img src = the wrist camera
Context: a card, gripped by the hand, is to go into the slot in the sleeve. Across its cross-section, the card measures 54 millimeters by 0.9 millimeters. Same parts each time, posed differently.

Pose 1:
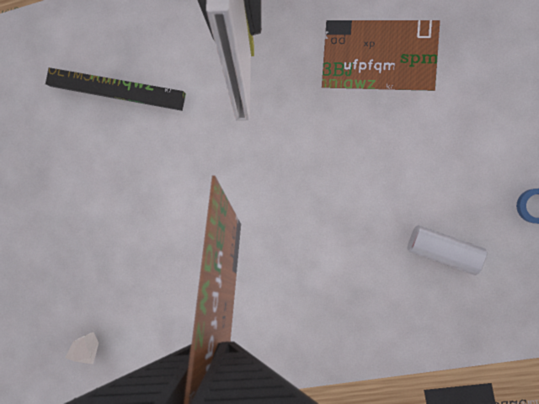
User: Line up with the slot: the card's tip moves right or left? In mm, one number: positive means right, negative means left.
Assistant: -0.5
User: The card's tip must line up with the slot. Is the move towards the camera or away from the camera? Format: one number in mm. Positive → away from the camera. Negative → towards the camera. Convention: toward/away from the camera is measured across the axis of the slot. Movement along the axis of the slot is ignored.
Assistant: -3.9

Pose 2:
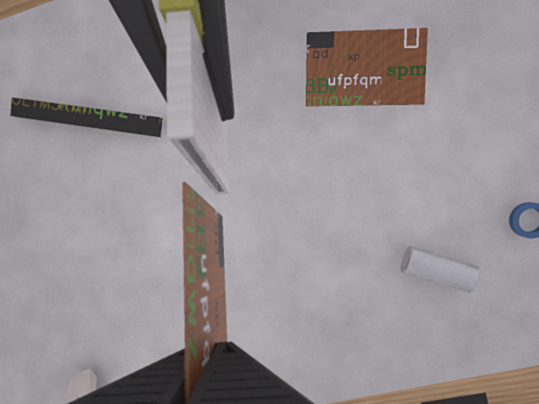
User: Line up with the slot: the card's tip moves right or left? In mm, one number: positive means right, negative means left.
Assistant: +0.1
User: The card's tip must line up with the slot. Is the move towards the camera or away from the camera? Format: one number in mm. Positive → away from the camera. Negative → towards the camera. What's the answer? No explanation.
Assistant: +0.4

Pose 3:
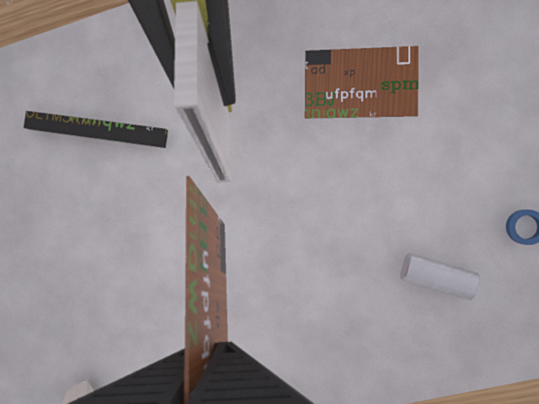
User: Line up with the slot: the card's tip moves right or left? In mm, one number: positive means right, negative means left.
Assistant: 0.0
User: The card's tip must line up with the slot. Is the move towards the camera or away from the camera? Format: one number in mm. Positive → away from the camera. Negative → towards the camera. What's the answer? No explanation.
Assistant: 0.0

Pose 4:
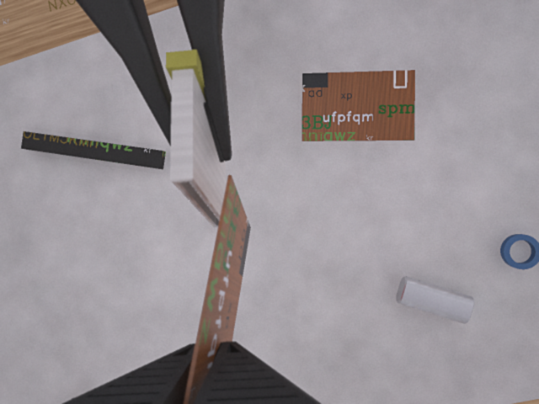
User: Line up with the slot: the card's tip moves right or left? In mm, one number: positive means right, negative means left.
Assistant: -12.5
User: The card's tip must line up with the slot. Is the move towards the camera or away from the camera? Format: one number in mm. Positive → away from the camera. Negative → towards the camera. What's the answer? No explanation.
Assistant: +7.9

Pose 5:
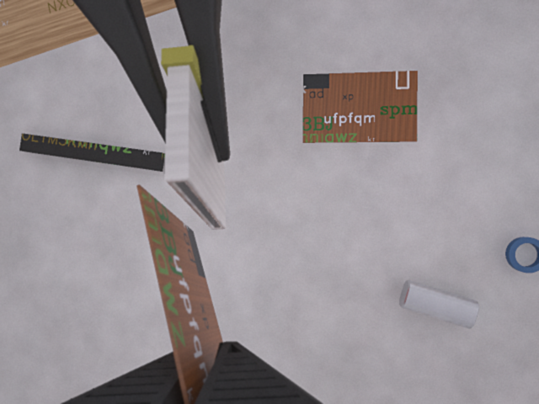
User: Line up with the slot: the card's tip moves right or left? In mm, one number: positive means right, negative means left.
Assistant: +10.4
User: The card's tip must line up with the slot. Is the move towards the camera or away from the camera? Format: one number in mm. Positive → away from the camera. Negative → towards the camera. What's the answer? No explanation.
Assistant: +0.2

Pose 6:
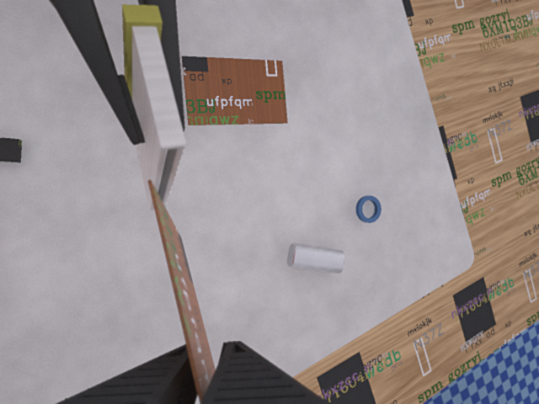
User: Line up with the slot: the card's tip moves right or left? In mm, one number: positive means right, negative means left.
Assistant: +0.9
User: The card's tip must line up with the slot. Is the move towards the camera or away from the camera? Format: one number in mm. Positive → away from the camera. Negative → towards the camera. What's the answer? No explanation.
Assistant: -6.6

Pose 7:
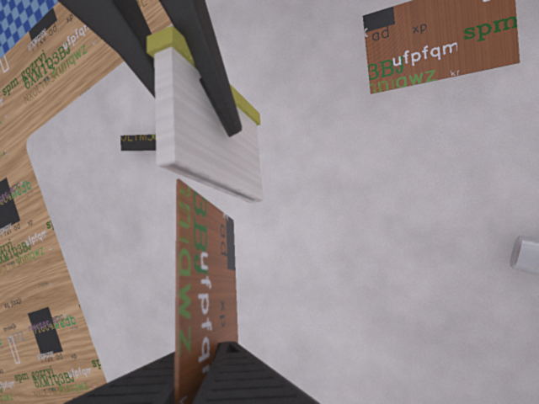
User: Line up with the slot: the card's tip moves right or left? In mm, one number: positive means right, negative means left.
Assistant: +3.6
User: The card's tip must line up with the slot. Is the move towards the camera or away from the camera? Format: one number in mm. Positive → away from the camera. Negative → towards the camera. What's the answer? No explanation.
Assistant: +5.5

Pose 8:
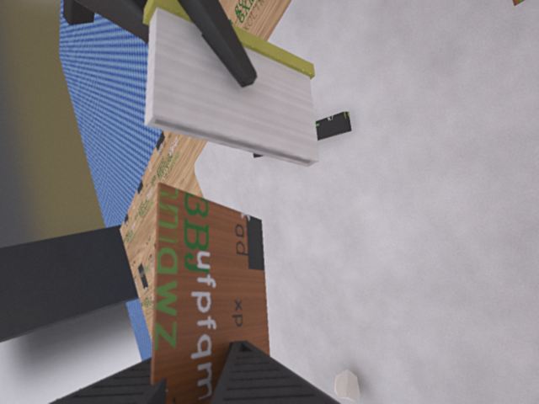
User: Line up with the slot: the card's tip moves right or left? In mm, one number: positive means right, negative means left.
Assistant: +8.4
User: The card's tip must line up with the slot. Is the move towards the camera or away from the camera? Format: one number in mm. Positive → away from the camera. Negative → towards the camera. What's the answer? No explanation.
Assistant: -13.2
